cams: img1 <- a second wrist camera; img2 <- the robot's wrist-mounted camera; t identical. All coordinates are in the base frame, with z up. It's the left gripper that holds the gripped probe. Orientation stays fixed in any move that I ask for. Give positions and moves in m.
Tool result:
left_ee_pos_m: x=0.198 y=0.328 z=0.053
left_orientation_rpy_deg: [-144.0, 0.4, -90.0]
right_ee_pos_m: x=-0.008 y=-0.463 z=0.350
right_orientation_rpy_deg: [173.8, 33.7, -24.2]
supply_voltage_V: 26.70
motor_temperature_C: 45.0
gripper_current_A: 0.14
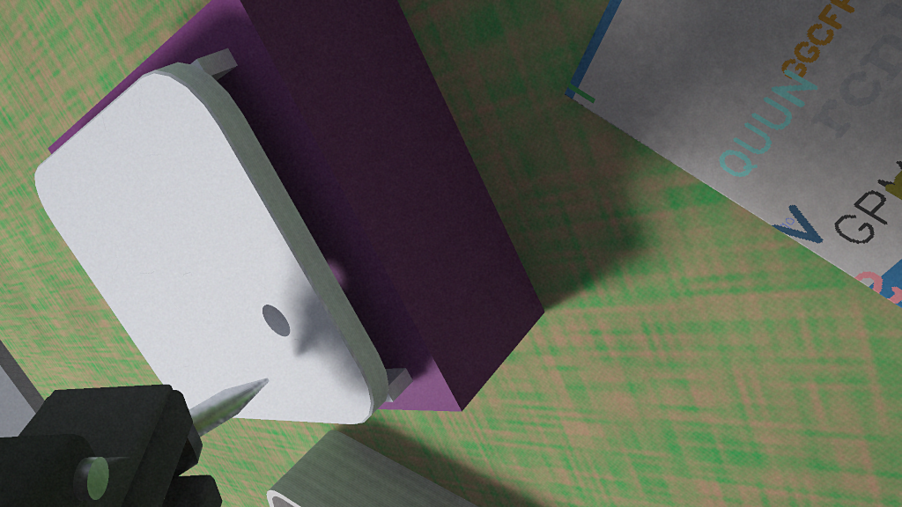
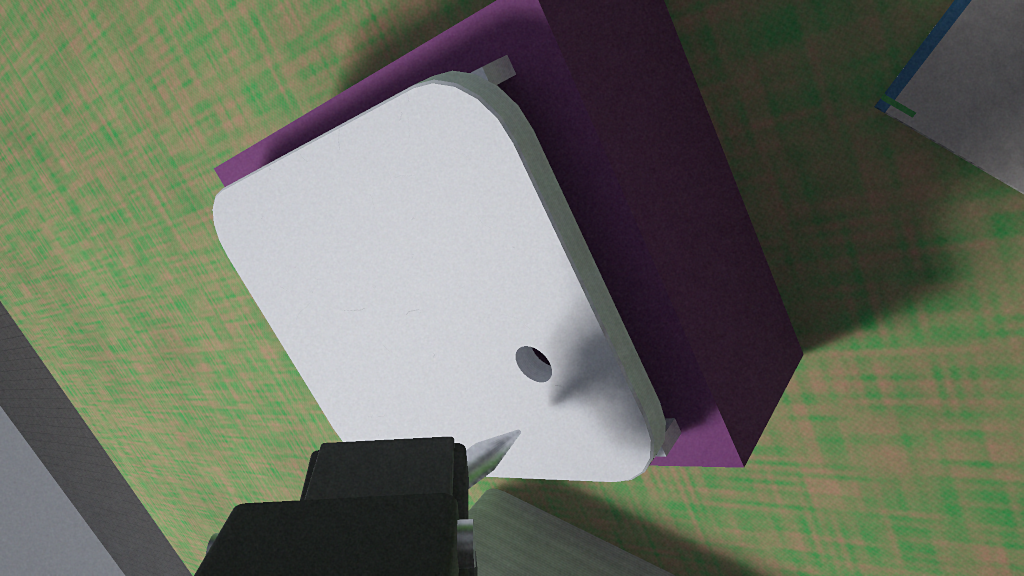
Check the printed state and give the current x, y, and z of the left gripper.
x=0.198 y=0.328 z=0.053
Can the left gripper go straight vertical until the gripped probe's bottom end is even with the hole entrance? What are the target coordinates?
x=0.198 y=0.328 z=0.048
